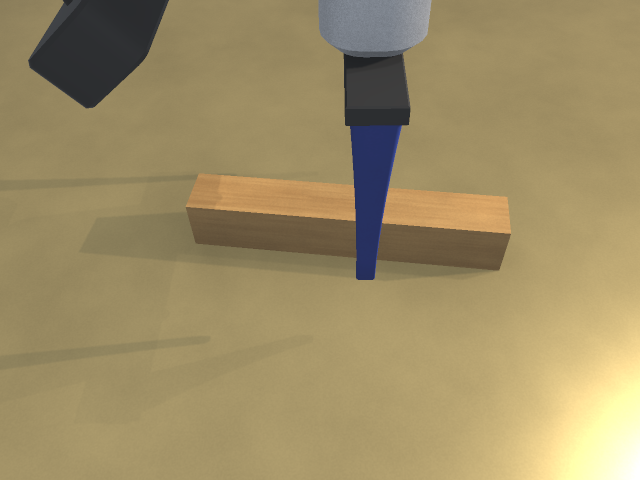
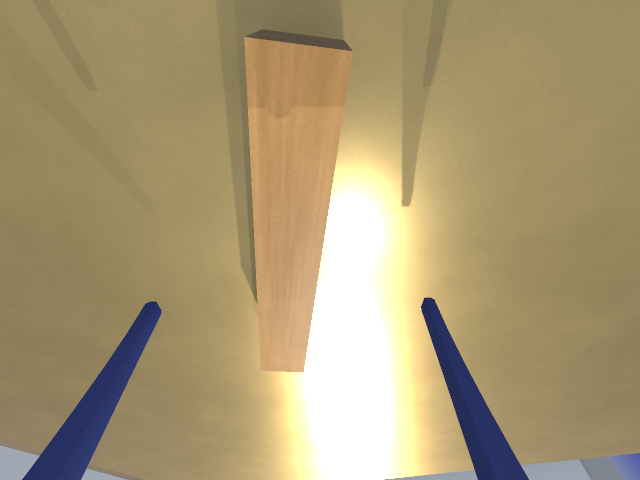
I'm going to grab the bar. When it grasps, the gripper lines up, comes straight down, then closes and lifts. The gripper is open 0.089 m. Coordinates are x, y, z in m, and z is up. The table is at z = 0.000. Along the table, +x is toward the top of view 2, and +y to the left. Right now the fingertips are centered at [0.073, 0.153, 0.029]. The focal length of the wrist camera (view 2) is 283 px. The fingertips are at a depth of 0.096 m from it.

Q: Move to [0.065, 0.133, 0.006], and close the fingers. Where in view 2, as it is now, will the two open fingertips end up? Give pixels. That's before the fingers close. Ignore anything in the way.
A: [236, 274] and [448, 271]

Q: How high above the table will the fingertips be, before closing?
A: 0.006 m

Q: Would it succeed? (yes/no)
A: yes
